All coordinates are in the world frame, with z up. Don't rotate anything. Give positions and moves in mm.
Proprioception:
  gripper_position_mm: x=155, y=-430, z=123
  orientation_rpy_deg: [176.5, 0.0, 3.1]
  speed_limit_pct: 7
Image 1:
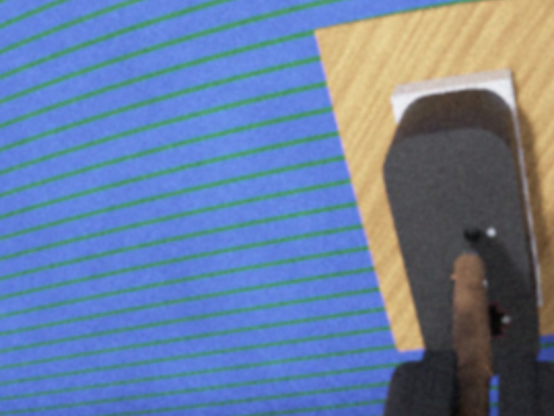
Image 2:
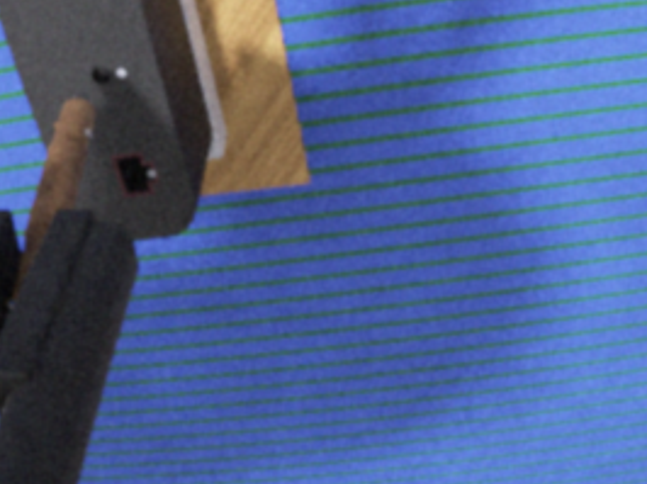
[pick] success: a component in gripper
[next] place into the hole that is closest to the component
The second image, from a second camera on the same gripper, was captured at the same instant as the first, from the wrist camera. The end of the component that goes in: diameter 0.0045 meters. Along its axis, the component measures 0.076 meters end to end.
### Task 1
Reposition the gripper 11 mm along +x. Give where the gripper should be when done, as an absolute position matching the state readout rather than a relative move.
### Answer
x=166, y=-430, z=123
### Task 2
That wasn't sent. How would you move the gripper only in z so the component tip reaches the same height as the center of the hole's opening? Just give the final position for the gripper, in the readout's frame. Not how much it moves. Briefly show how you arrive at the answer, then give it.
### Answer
Now at x=155, y=-430, z=123
Move by x=0, y=0, z=-17
x: 155 + 0 = 155
y: -430 + 0 = -430
z: 123 - 17 = 106
Answer: x=155, y=-430, z=106
